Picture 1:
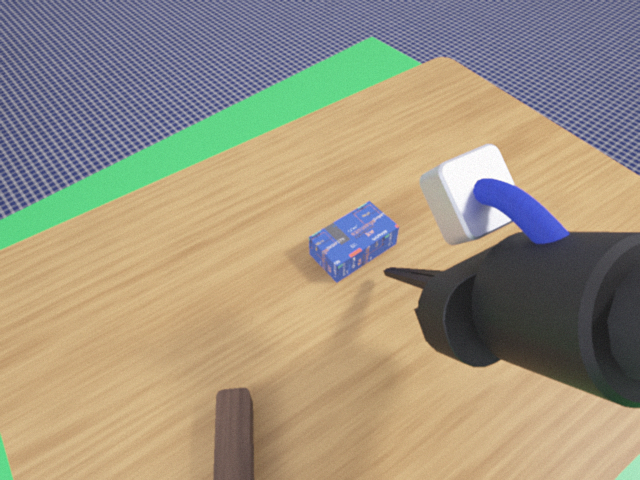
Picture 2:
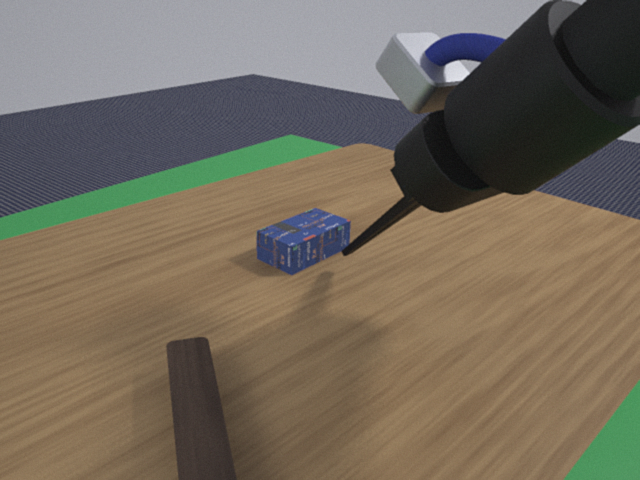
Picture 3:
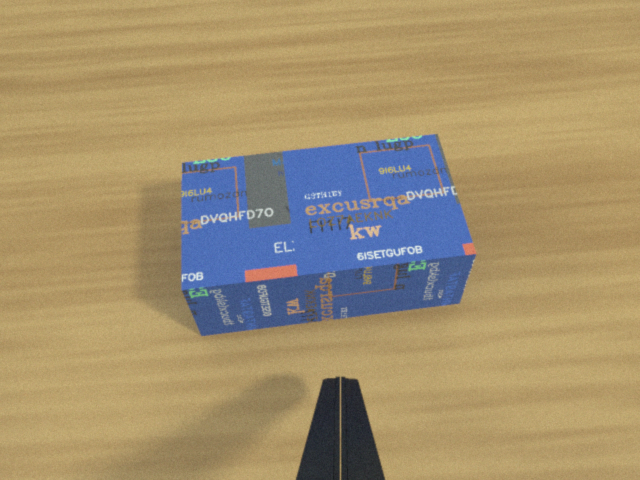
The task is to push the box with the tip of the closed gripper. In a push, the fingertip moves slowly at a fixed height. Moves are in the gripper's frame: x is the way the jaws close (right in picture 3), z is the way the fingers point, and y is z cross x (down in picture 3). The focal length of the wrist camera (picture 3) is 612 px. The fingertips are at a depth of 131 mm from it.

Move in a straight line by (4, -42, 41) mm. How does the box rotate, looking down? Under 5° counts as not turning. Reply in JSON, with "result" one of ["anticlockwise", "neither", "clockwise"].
{"result": "anticlockwise"}

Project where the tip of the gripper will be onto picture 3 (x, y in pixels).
(353, 175)

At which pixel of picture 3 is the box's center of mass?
(321, 233)

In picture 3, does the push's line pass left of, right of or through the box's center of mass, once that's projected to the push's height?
Right of it
